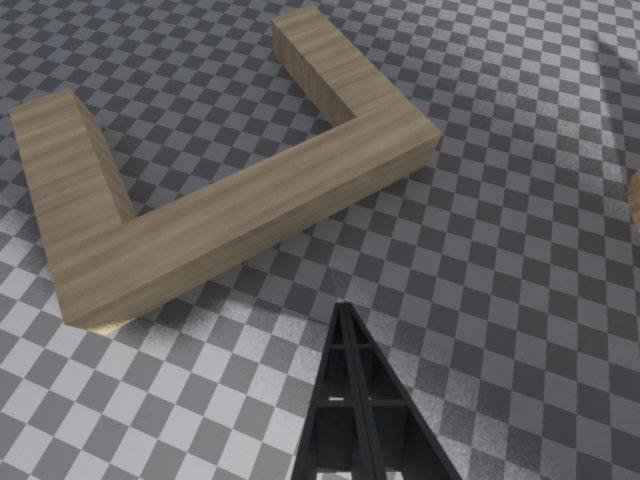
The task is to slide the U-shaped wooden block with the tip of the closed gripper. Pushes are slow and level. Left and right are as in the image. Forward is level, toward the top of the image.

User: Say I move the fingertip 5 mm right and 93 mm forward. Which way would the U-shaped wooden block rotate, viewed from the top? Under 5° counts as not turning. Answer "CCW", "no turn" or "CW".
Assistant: CCW

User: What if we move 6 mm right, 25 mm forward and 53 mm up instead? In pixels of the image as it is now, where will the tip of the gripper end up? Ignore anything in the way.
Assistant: (375, 187)

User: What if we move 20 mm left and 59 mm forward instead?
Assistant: (295, 192)
